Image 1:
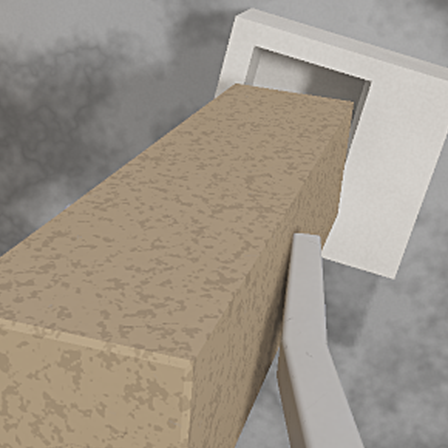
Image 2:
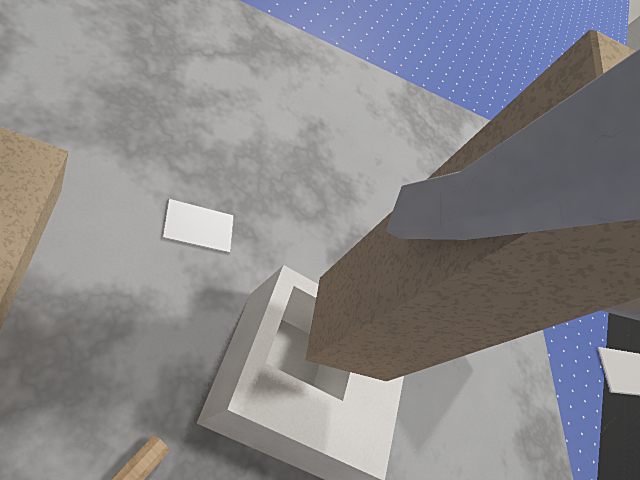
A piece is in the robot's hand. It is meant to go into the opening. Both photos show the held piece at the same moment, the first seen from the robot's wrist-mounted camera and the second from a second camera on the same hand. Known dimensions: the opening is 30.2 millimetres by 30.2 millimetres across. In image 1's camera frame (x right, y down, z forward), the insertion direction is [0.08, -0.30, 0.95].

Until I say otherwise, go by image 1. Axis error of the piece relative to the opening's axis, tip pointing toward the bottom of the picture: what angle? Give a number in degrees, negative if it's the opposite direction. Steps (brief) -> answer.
Tip at [288, 149]
50 mm back along its center line: [222, 235]
If it were straight, that would be at [262, 221]
The difference has a component of 16.0 px toward the bottom of the picture
At about 5.71 px/mm, that's 16.0 / 5.71 = 2.8 mm
Its tail end leans asin(2.8 / 50) = 3° that way, so its tip points toward the top of the picture
Final answer: -3

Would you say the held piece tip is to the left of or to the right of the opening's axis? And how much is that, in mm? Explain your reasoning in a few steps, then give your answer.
Tip at [288, 149], opening at [296, 121]
Gap along the axis ≈ 22.0 mm
Pushed straight in, it lands at [295, 128]
Its miss has a component of 0.5 px to the left
Scale that way ≈ 3.96 px/mm
Offset = 0.5 / 3.96 = 0.1 mm
Final answer: left, 0.1 mm

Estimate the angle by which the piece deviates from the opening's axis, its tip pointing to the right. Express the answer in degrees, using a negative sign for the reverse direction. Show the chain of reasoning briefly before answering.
Tip at [288, 149]
50 mm back along its center line: [222, 235]
If it were straight, that would be at [262, 221]
The difference has a component of 41.1 px to the left
At about 6.01 px/mm, that's 41.1 / 6.01 = 6.8 mm
Its tail end leans asin(6.8 / 50) = 8° that way, so its tip points to the right
Final answer: +8

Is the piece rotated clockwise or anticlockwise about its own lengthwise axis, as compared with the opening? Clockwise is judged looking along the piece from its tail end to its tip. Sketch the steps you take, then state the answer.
Across its tip, its midline runs from [234, 139] to [343, 158]
Matched to the opening, that would run from [235, 131] to [341, 167]
So it's rolled about 10° anticlockwise
Final answer: anticlockwise

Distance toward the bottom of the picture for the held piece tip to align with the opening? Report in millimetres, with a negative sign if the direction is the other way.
-1.8

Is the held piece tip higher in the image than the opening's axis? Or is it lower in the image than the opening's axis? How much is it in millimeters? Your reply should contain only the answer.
lower, 1.8 mm
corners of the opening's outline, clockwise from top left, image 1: [254, 45], [372, 81], [335, 193], [223, 159]
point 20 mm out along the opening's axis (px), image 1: [289, 139]
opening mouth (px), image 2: [317, 341]
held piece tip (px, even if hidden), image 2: [351, 329]
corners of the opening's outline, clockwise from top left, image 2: [293, 285], [362, 323], [343, 401], [265, 363]
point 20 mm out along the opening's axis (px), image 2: [348, 325]
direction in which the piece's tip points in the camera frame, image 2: [-0.36, 0.40, 0.84]
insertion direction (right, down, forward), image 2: [-0.49, 0.41, 0.77]
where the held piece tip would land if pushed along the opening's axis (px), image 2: [317, 347]
